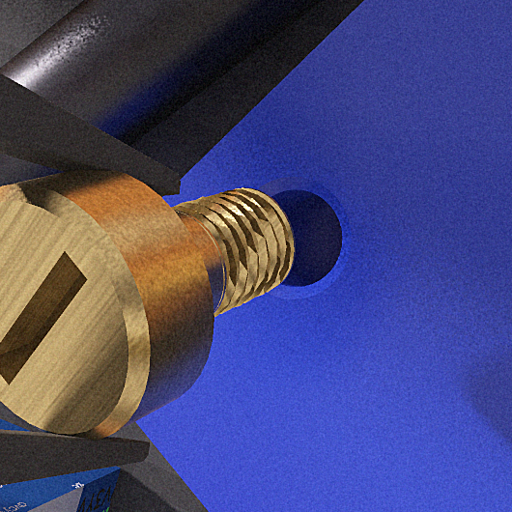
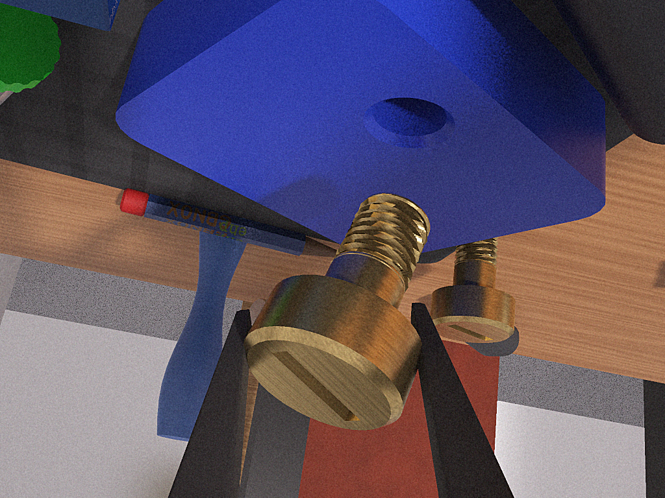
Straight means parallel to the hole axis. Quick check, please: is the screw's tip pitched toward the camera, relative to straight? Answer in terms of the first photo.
Yes

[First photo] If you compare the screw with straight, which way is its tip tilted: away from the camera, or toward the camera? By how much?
Toward the camera, 17 degrees

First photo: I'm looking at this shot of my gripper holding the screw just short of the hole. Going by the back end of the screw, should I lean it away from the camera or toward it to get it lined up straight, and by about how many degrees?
Toward the camera, 17°

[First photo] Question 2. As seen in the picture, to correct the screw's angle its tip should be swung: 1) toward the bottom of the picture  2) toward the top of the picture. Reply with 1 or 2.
1

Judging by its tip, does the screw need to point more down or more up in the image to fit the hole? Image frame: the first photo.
down

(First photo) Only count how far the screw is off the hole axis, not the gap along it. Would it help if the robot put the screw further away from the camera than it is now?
Yes
